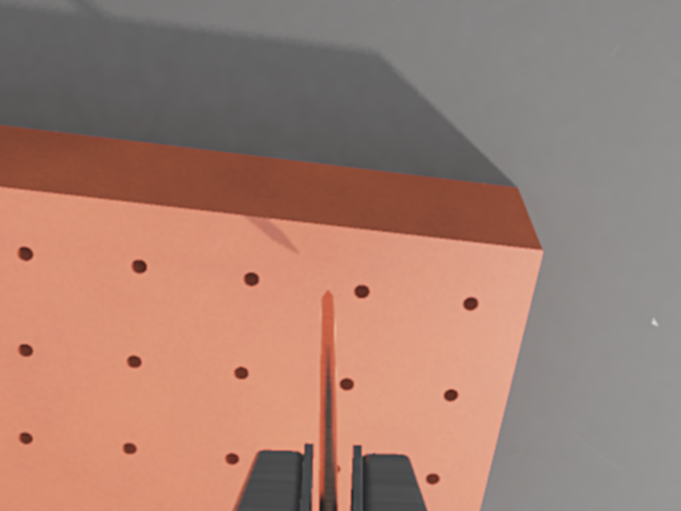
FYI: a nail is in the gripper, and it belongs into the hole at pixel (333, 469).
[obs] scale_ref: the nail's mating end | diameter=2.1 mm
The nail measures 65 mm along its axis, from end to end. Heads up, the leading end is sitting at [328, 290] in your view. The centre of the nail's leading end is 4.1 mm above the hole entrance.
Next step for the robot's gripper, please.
Shift the nail 35.1 mm away from the camera. Then slide it straight in.
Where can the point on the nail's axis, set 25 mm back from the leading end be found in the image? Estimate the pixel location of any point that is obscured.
[328, 379]
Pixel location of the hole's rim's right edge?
[340, 468]
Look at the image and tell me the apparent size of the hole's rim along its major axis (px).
15
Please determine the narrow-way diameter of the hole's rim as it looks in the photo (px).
12
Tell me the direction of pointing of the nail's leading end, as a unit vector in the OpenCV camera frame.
[-0.01, -0.46, 0.89]
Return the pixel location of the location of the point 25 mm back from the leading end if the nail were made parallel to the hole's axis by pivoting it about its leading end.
[328, 384]
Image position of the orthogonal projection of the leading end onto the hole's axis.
[333, 484]
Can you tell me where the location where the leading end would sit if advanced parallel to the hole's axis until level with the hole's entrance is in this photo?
[327, 277]
